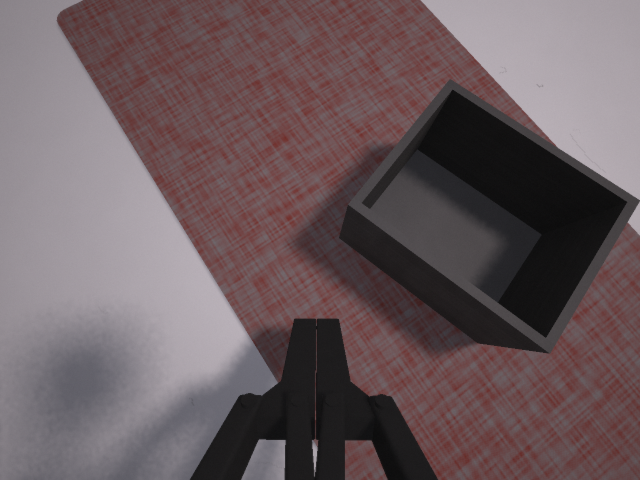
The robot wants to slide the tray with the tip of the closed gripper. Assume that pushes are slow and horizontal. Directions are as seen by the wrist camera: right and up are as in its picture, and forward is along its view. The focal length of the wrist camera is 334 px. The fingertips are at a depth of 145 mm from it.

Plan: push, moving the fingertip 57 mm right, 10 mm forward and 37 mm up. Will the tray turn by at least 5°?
No

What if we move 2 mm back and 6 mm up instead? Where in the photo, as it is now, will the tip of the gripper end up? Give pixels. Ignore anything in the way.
(316, 315)

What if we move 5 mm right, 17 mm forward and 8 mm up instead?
(326, 302)
